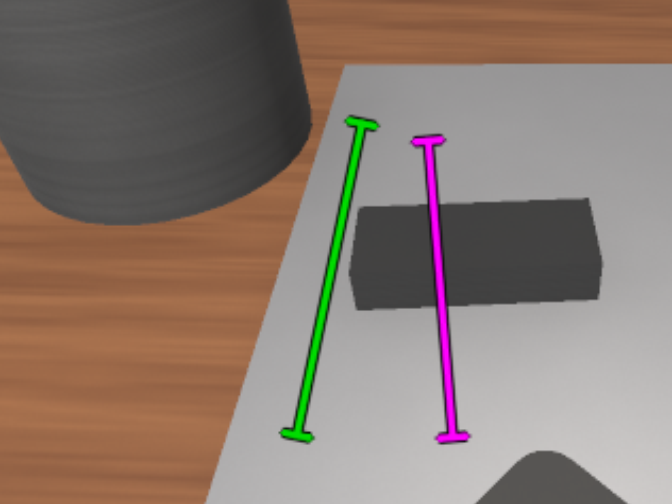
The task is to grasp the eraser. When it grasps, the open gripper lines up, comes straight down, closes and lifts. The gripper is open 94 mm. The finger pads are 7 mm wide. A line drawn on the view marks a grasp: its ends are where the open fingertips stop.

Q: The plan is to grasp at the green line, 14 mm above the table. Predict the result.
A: The fingers miss it, and close on air.
